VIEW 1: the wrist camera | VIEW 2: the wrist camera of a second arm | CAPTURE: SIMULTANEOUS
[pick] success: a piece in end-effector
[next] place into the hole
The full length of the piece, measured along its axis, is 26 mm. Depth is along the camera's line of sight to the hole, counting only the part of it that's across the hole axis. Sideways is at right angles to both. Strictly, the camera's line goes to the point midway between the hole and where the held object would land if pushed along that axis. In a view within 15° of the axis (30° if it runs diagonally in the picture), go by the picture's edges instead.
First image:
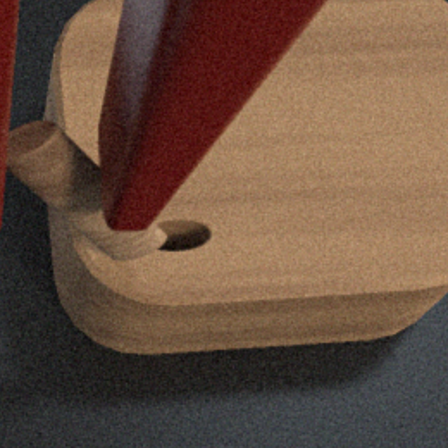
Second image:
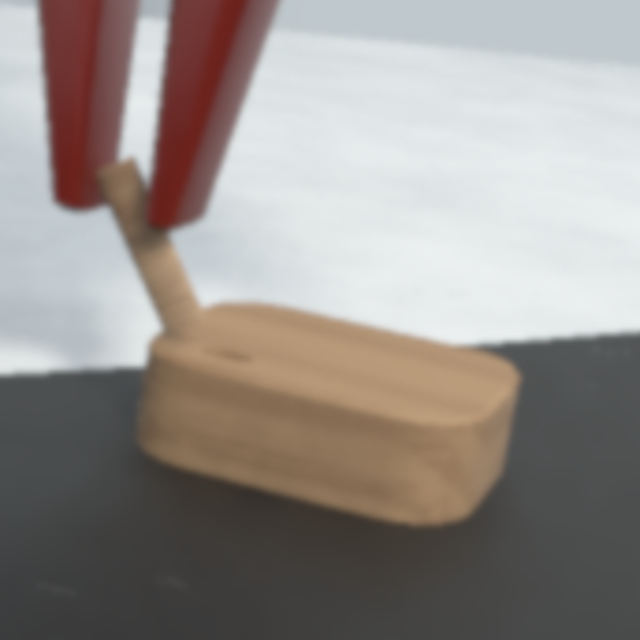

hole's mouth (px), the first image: (176, 234)
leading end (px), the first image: (137, 245)
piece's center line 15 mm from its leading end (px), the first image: (76, 189)
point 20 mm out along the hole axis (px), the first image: (222, 132)
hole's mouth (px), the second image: (225, 353)
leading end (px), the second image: (186, 328)
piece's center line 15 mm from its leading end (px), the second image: (144, 233)
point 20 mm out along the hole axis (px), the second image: (245, 220)
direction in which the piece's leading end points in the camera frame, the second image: [0.41, 0.91, -0.06]
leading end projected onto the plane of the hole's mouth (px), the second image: (183, 349)
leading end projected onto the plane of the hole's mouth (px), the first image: (132, 259)
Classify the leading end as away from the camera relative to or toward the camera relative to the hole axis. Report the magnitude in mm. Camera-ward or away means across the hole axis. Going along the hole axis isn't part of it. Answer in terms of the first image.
toward, 4.9 mm
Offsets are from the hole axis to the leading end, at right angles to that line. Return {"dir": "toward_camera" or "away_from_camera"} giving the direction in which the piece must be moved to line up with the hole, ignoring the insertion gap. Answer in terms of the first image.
{"dir": "away_from_camera"}
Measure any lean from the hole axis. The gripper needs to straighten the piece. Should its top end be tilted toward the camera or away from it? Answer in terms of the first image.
away
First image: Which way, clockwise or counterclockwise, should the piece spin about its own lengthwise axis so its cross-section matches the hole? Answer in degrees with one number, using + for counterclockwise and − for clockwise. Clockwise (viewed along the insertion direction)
2
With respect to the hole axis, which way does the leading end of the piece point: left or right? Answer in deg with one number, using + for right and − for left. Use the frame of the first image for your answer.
31
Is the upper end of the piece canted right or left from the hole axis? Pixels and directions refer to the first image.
left
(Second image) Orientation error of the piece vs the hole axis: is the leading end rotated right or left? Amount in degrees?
right, 32°
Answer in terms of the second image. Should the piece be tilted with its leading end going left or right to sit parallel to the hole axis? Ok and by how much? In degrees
left, 32°
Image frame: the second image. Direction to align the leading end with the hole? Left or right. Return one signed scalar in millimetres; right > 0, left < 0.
6.0
